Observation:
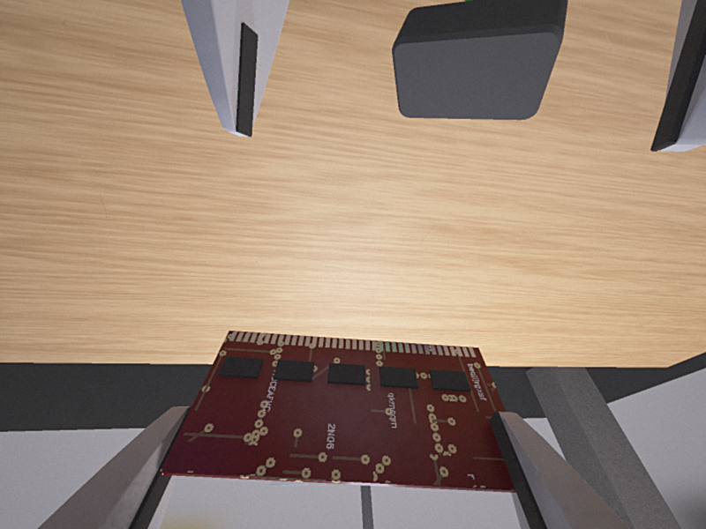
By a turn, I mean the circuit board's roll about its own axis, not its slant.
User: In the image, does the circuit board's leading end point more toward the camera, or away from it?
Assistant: Away
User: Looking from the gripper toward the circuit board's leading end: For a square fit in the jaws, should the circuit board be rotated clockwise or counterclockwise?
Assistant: Counterclockwise
